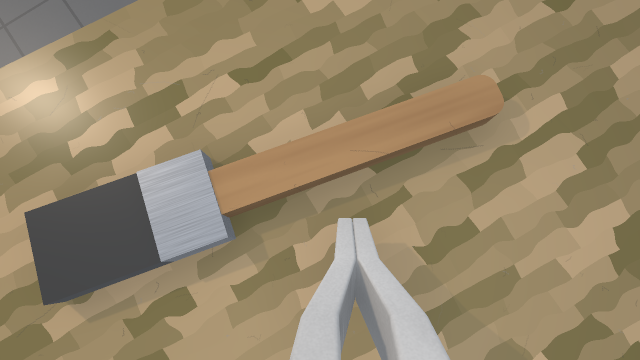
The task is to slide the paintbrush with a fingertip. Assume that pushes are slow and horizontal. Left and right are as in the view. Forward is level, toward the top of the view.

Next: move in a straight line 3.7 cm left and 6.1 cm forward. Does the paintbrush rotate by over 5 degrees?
Yes
